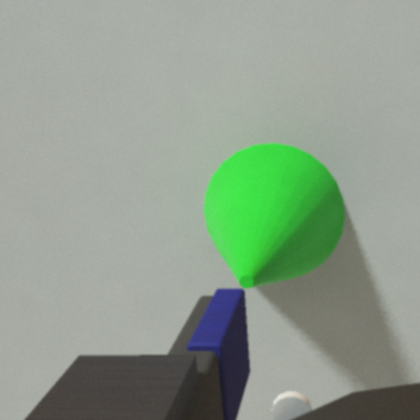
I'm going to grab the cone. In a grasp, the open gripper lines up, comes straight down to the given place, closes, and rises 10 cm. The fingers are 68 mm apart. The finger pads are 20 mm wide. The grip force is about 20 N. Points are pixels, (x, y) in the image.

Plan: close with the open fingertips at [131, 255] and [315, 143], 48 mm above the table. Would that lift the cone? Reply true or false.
false
